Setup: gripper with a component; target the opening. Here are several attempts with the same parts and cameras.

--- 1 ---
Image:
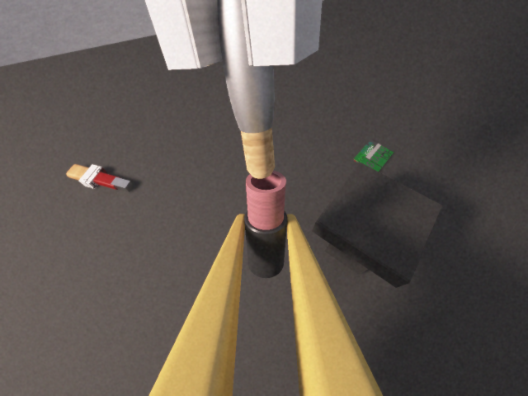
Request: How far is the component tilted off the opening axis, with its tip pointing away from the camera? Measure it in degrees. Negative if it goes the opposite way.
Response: -3

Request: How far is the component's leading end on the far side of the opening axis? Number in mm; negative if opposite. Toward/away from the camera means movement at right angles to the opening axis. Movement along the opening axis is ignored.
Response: +1.3

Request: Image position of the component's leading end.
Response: (261, 172)

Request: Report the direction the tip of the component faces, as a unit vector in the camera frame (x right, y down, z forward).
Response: [0.09, 0.80, 0.59]

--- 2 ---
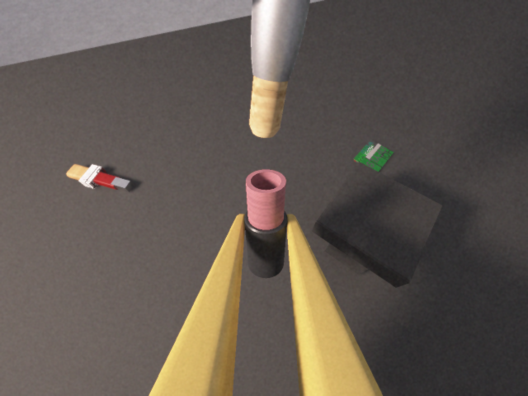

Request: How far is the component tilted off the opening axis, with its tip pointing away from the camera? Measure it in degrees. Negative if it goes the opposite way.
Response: 0

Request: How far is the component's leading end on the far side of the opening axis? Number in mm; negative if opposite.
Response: +3.5

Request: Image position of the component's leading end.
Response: (263, 132)

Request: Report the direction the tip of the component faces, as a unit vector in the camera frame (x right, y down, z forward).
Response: [-0.13, 0.76, 0.63]

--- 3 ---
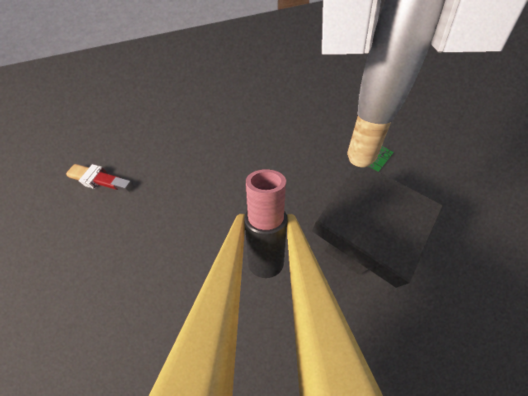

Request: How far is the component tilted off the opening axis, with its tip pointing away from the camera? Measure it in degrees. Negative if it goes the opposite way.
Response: +5

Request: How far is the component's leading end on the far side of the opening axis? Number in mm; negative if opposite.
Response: +11.3

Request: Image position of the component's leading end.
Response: (360, 160)

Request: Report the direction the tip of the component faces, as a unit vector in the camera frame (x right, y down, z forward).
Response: [0.01, 0.71, 0.70]

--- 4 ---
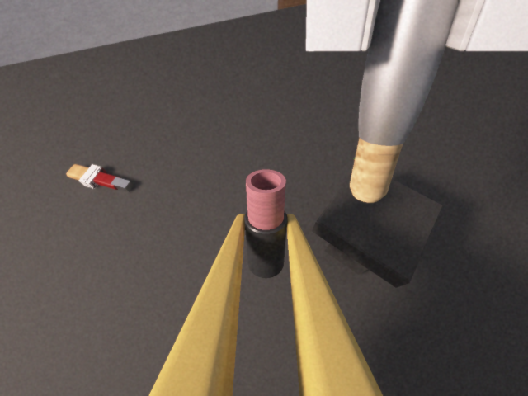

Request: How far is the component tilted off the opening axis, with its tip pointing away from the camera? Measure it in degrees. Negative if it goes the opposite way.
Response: -4

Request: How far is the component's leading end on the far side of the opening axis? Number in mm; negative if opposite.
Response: -9.5

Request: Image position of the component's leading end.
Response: (366, 194)

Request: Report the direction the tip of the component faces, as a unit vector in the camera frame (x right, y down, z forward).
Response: [0.03, 0.82, 0.57]

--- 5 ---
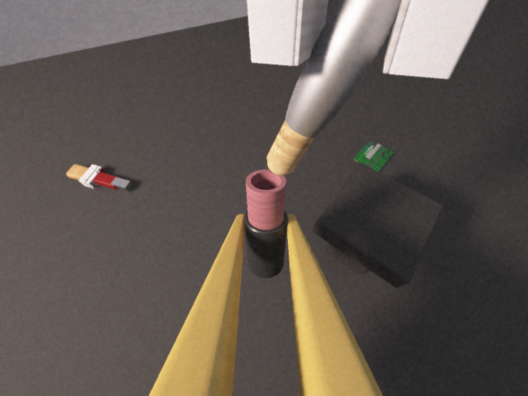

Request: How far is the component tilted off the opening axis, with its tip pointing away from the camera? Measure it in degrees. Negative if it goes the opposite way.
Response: +9

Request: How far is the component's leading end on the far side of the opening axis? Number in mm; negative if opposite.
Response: -1.8

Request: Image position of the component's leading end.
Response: (278, 167)

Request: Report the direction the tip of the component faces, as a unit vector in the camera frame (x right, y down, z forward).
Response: [-0.36, 0.62, 0.70]

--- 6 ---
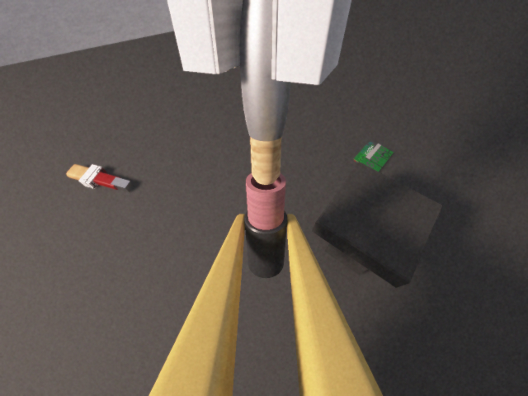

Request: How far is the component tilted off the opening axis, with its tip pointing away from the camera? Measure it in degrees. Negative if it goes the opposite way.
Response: 0

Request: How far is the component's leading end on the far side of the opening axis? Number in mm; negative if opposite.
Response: 0.0

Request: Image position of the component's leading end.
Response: (265, 178)

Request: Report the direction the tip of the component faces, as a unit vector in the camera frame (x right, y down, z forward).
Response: [0.00, 0.77, 0.63]

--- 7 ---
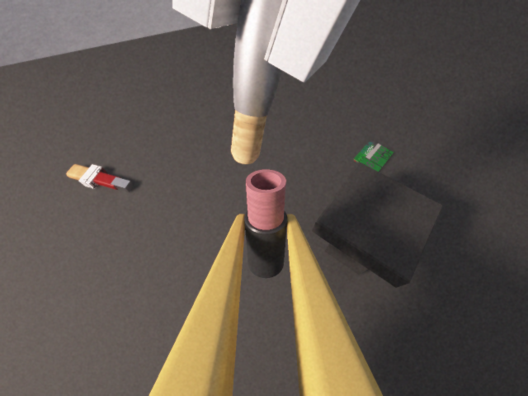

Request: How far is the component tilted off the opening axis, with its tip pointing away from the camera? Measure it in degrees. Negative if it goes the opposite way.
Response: -1

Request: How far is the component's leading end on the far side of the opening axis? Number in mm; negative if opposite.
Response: +3.6

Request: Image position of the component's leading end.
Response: (244, 158)

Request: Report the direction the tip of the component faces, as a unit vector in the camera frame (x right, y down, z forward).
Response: [-0.18, 0.78, 0.60]

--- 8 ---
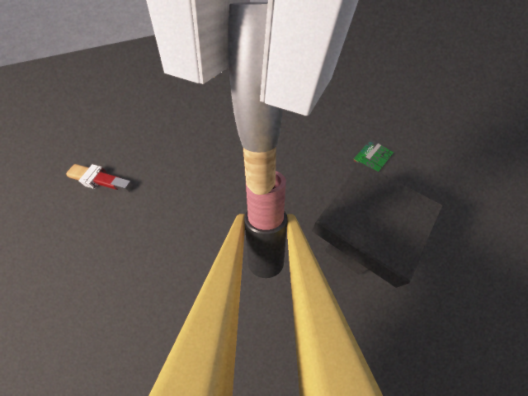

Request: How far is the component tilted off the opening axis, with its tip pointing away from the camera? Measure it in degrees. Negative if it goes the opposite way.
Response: +2

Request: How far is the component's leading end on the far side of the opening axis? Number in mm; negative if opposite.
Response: -4.3

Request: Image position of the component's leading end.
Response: (261, 187)

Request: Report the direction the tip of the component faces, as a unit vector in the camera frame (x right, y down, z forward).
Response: [0.01, 0.75, 0.66]
